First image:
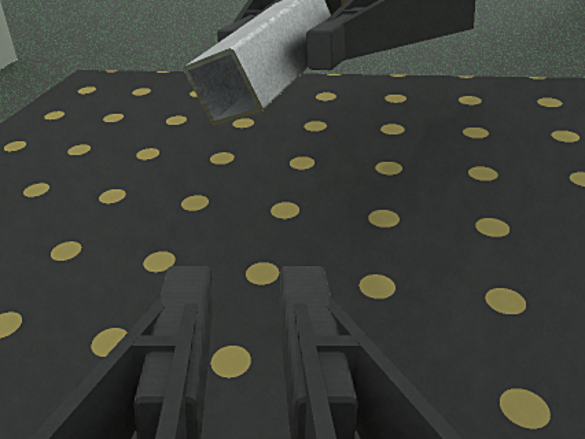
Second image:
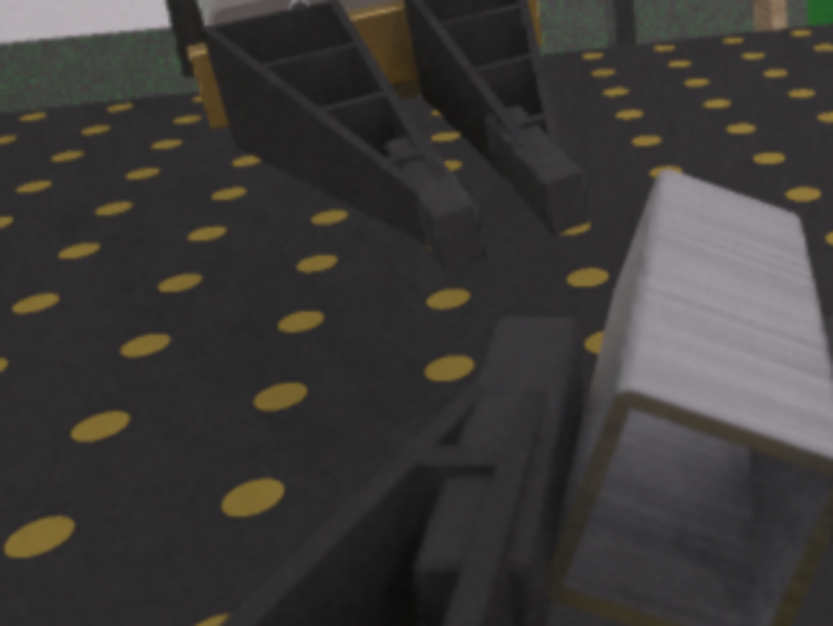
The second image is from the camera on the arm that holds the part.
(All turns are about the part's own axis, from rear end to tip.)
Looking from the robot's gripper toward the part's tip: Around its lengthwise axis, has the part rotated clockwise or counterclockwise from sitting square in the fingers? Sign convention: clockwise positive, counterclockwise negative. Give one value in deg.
20

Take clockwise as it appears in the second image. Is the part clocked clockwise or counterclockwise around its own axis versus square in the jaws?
Clockwise
